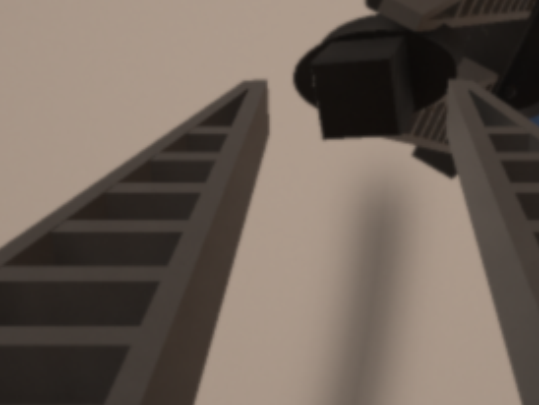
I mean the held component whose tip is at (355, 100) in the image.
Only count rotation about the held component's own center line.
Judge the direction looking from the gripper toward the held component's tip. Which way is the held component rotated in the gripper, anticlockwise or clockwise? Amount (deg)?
30 degrees clockwise
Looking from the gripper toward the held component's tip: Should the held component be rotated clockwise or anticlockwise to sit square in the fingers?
anticlockwise
